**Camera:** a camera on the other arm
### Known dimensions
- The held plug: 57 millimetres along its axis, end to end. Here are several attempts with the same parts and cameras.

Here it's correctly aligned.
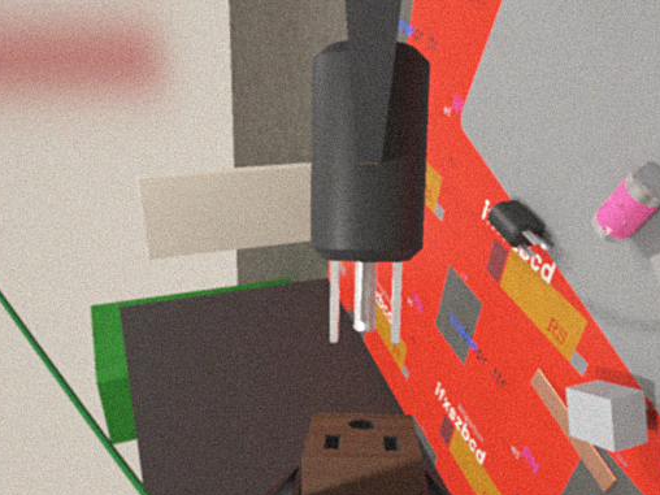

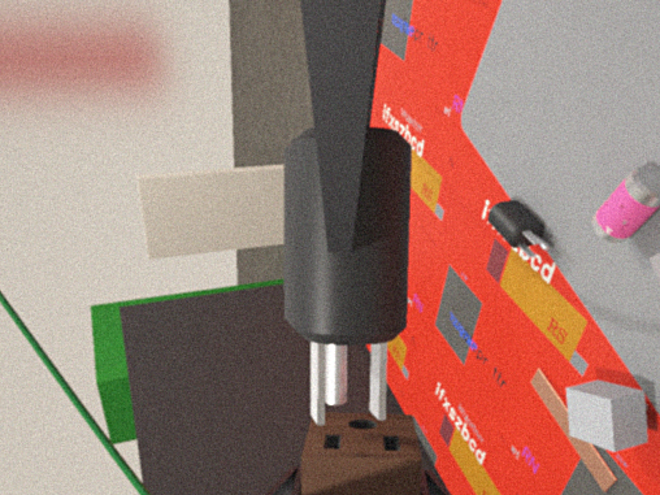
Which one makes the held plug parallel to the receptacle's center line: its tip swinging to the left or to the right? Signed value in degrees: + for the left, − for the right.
0
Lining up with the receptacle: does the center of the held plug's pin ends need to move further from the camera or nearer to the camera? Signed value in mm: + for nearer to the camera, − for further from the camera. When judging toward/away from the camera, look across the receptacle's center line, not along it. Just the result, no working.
-4.8
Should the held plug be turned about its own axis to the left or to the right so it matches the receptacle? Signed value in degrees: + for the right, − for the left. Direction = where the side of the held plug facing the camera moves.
-16

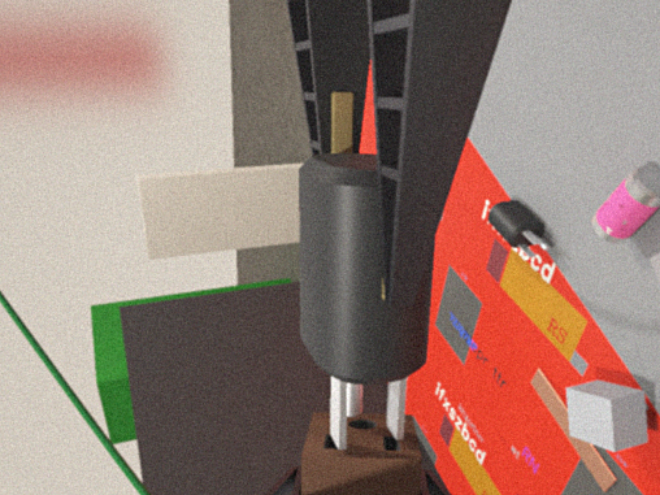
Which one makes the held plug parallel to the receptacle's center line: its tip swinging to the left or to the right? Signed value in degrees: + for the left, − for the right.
0
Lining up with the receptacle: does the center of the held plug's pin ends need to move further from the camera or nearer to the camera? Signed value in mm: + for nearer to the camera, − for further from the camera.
-1.7
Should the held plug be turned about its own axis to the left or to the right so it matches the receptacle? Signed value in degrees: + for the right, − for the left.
-19

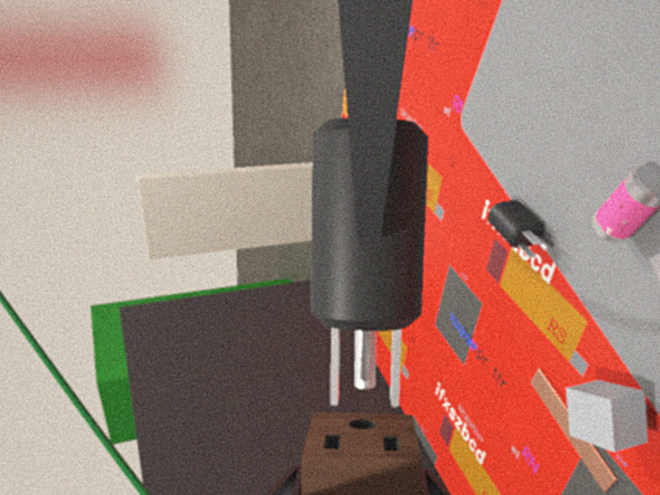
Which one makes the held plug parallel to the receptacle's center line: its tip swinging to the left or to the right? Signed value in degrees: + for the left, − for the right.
0
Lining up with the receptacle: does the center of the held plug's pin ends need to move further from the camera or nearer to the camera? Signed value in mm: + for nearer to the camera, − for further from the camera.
0.0
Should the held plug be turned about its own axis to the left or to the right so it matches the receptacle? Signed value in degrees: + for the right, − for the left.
0

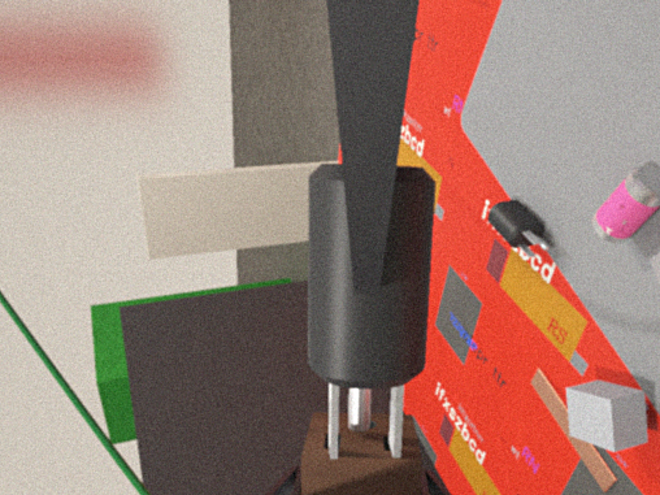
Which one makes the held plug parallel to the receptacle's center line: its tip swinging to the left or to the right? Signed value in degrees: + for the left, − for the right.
0
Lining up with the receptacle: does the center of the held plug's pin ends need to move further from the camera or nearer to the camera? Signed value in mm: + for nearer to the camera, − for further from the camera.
-6.4
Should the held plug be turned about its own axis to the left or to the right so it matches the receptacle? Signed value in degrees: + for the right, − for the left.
-6
